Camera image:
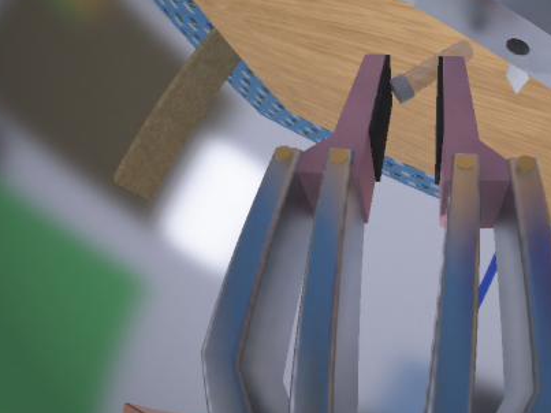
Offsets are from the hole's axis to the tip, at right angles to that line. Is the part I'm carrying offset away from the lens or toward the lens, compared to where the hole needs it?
It's offset away from the lens.

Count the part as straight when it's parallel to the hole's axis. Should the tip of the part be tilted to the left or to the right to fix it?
The tip should be tilted to the left.

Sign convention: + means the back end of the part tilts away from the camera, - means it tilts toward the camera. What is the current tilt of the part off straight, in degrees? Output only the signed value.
+6

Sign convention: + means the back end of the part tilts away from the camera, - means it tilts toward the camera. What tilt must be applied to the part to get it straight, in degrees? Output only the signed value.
-6

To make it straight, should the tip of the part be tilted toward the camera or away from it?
The tip should be tilted 6° away from the camera.

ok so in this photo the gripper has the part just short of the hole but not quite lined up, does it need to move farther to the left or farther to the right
farther to the right
